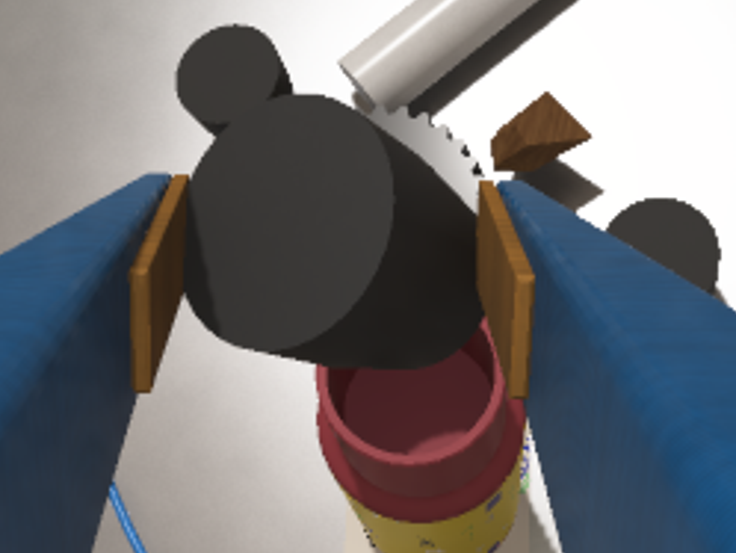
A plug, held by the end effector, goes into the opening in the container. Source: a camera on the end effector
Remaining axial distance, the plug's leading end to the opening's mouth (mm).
Unclear from nearly end-on: probably 37 to 61 mm. A side view would help.
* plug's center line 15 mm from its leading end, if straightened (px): [407, 238]
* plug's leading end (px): [415, 280]
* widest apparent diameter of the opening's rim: 169 px
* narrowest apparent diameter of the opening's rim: 162 px
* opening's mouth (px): [410, 371]
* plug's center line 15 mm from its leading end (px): [347, 250]
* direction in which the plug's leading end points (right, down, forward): [0.52, 0.27, 0.81]
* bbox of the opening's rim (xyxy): [326, 291, 494, 454]
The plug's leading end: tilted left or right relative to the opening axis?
right
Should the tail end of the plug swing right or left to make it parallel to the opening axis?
right
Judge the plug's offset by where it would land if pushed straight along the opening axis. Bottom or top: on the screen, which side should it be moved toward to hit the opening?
top
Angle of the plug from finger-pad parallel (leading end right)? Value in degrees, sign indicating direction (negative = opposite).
+33.5
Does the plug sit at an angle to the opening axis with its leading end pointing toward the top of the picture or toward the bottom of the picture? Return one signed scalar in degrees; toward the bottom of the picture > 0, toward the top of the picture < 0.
-2.5
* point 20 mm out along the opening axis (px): [402, 337]
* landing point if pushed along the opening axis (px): [434, 392]
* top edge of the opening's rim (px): [410, 291]
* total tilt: 27.3°
